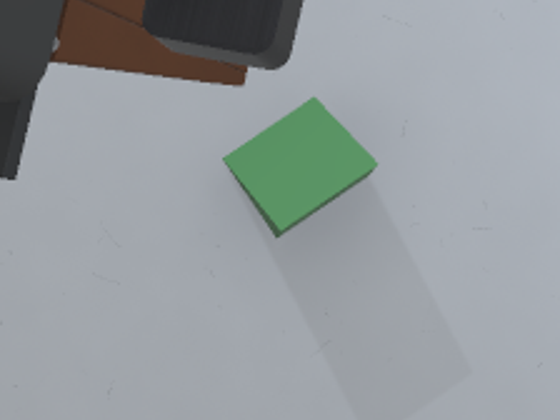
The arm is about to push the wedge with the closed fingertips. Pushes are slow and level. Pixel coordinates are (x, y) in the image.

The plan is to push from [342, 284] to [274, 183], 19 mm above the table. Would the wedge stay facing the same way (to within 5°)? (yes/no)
no

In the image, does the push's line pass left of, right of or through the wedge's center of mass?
Left of it

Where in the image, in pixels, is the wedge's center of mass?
[305, 175]

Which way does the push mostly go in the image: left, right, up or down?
up
